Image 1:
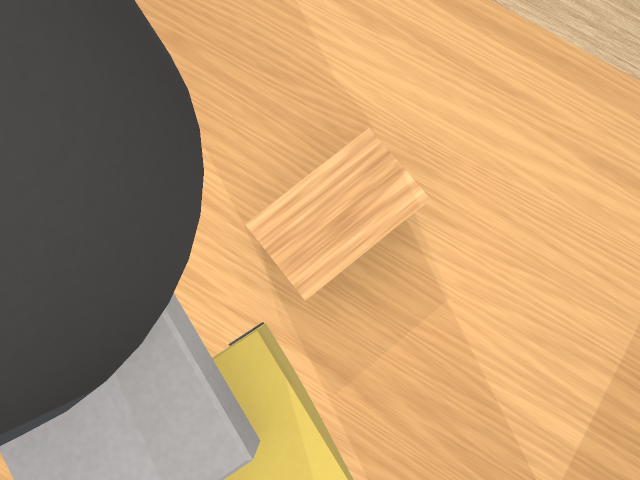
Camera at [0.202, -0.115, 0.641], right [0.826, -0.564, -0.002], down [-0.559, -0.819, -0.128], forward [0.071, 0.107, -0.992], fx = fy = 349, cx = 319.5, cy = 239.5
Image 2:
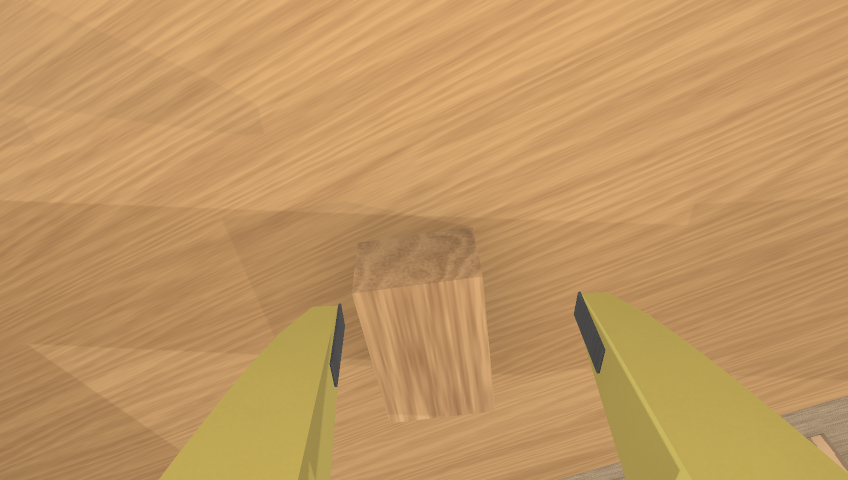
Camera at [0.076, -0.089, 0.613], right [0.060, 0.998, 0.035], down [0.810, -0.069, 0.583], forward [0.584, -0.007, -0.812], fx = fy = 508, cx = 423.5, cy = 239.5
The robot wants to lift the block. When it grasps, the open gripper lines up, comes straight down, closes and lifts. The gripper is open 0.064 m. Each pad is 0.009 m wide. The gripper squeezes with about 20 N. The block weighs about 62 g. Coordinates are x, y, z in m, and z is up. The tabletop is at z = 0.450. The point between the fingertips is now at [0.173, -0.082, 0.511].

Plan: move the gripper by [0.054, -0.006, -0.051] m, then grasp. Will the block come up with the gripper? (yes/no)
yes

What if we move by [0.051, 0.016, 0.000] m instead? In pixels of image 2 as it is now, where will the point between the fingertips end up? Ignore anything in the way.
[509, 417]

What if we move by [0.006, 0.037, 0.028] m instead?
[625, 399]

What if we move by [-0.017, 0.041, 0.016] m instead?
[643, 292]
